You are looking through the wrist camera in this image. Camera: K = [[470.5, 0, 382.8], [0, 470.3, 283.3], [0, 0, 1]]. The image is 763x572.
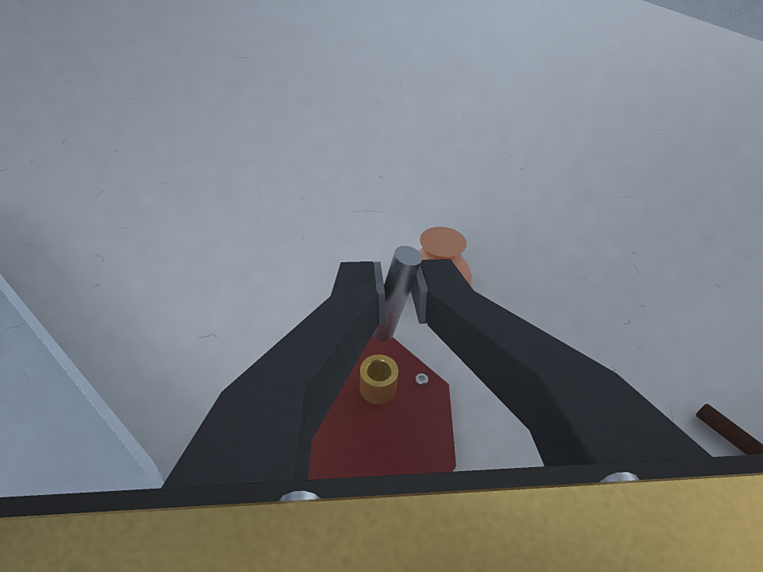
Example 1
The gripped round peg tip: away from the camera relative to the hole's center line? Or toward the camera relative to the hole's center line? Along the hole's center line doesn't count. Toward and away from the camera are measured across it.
away
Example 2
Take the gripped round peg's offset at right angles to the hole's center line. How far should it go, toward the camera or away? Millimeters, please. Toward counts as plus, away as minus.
+2.0 mm
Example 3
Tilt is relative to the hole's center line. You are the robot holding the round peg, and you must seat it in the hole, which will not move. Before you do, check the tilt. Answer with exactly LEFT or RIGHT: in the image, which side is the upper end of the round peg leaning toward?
RIGHT
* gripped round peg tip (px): (381, 331)
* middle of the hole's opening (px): (379, 370)
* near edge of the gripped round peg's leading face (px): (381, 341)
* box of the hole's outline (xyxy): [367, 360, 391, 380]
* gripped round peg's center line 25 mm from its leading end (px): (403, 268)
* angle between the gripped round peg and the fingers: 72°
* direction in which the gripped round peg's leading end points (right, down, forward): [-0.22, 0.68, 0.70]
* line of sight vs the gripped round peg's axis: 40°
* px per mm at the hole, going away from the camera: 2.8
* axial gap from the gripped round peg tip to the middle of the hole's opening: 15.8 mm
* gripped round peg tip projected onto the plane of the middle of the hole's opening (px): (379, 364)
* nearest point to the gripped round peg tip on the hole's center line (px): (381, 337)
